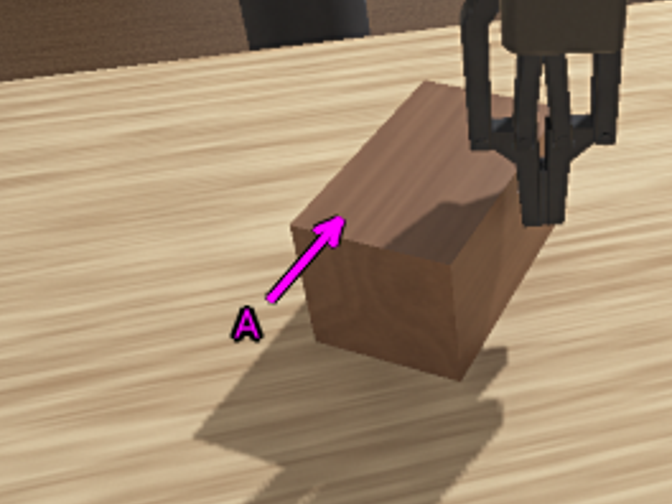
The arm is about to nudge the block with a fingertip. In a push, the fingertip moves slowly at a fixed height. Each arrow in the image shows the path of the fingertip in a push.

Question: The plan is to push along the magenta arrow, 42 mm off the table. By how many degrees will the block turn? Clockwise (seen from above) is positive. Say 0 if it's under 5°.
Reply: 12
